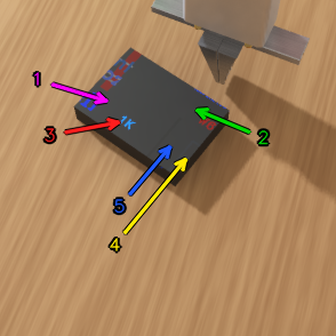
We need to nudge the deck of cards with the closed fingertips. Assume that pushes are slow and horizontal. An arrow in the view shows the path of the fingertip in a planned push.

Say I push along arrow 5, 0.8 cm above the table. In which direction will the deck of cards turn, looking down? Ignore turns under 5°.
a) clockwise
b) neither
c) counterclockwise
c
